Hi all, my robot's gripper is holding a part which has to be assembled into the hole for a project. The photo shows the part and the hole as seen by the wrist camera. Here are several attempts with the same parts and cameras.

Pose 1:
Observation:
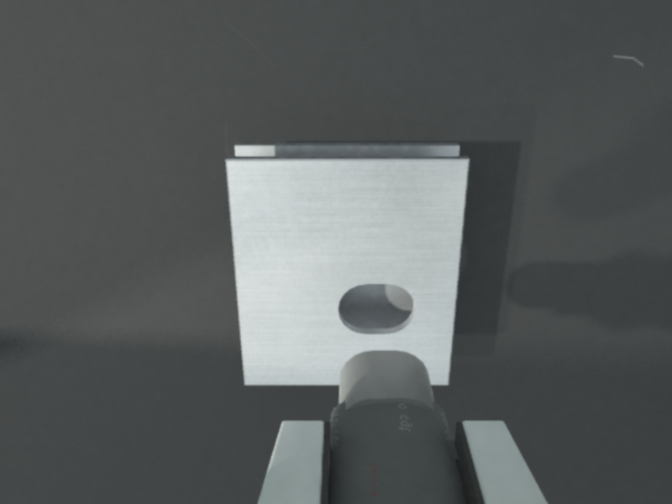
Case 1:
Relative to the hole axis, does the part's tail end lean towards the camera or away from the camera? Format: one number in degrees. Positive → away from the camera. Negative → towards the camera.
0.0

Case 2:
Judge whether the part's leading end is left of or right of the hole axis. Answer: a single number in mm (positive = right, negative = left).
0

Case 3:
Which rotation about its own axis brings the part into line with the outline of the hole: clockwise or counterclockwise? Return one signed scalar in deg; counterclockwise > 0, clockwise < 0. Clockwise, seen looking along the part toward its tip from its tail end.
0.0

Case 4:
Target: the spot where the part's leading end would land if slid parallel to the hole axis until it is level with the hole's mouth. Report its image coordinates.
(376, 309)

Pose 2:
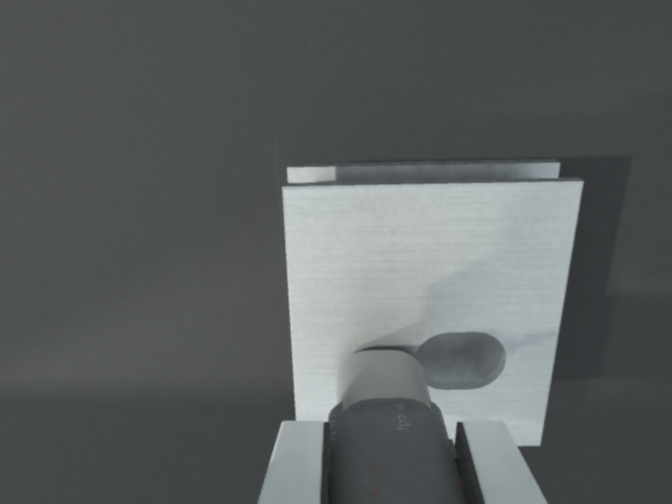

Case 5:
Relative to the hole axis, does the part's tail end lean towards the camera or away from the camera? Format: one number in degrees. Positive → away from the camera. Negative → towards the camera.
0.3

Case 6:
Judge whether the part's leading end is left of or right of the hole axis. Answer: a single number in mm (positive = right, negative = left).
-17

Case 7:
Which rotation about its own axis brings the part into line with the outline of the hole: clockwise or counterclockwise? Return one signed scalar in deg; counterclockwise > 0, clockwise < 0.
0.8

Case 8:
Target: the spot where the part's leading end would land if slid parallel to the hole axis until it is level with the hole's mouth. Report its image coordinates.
(378, 372)

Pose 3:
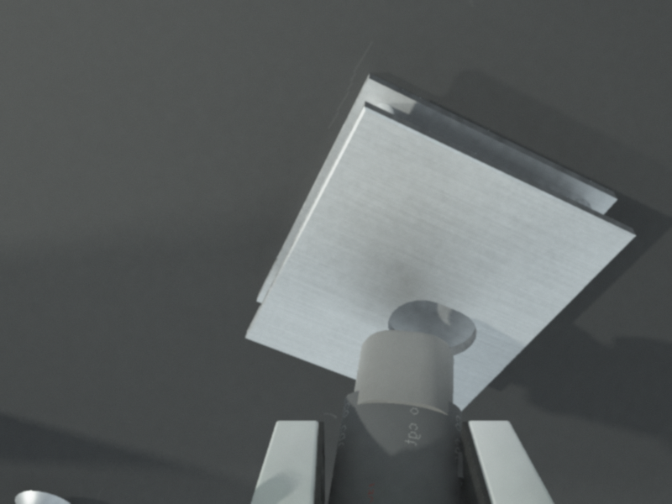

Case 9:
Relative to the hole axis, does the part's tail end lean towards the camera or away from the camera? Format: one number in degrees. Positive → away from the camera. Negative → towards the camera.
6.8

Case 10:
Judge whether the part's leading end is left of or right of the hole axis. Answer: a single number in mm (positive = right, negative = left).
-5

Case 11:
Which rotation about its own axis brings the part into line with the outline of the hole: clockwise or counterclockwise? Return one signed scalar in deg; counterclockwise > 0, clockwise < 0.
-25.1

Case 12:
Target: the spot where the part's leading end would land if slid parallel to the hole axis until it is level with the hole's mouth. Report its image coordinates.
(407, 320)

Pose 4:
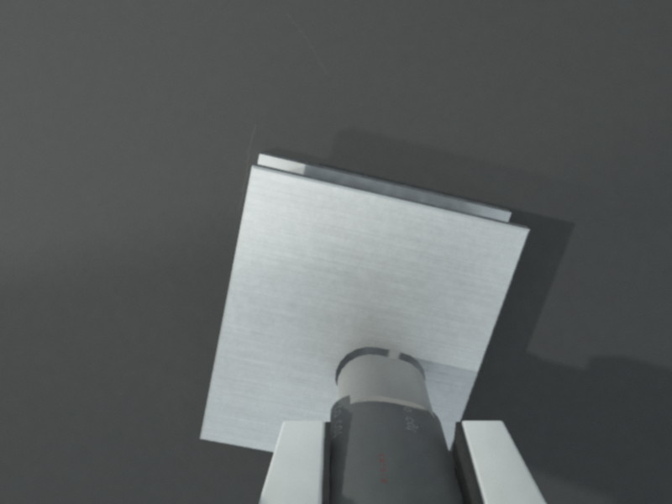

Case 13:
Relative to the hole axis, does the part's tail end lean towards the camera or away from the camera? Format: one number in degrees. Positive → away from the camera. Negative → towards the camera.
0.1

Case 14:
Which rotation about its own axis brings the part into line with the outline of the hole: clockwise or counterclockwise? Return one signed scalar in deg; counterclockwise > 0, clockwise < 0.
0.0

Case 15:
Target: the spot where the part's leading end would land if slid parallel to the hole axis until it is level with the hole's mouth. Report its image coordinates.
(380, 379)

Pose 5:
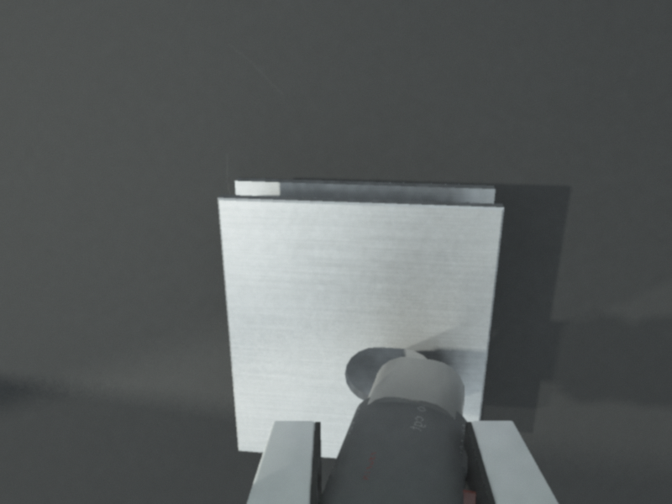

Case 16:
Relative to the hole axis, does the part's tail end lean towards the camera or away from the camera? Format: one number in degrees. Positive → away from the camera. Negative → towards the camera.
-3.1

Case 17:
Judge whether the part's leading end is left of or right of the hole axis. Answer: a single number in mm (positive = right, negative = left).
7

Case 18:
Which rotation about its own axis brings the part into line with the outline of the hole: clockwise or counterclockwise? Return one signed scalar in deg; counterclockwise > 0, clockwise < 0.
0.0

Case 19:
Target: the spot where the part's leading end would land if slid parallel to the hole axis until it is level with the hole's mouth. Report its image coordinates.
(419, 377)

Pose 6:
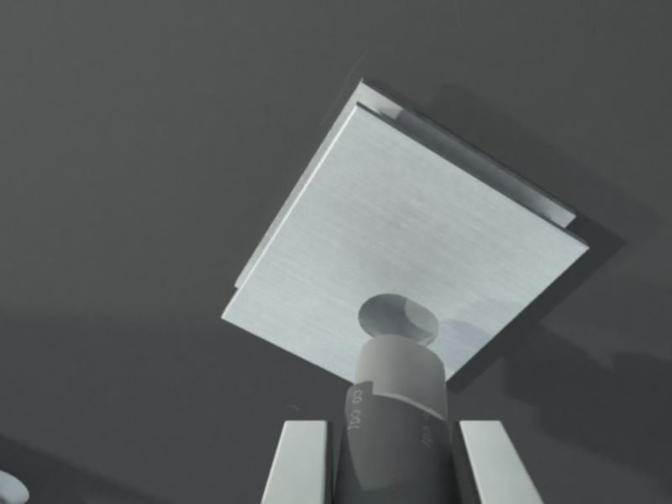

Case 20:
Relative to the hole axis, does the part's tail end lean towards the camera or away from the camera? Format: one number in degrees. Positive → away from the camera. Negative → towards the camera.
0.0

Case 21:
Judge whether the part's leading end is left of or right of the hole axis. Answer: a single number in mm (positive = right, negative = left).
1

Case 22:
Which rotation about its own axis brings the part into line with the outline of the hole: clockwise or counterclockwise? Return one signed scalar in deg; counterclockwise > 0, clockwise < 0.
-1.1

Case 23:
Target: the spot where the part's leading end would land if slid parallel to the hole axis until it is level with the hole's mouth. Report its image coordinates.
(402, 314)

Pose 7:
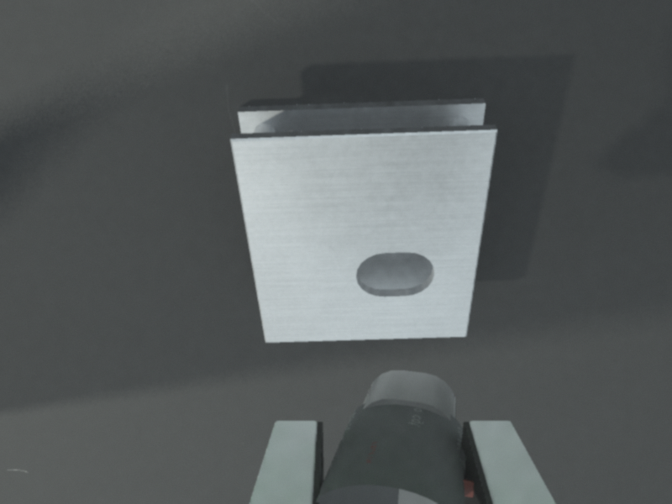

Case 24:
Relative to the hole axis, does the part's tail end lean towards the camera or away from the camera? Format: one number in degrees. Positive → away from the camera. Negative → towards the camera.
-31.2

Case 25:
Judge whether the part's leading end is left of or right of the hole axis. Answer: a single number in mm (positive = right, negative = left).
0

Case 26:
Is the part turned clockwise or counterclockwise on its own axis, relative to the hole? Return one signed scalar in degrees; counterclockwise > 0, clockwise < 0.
-2.0

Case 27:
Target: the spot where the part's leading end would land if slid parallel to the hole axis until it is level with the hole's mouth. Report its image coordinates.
(398, 294)

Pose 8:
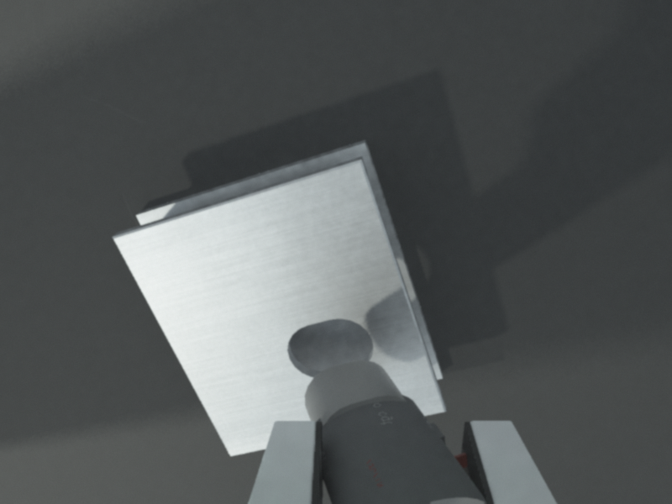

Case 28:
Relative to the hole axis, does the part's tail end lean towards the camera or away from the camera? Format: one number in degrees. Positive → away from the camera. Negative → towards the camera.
-11.8

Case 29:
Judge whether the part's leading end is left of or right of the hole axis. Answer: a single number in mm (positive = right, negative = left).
5

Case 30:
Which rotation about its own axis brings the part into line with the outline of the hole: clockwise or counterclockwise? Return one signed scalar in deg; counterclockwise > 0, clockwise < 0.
11.0

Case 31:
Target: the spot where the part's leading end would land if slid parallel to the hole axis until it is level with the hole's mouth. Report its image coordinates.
(350, 365)
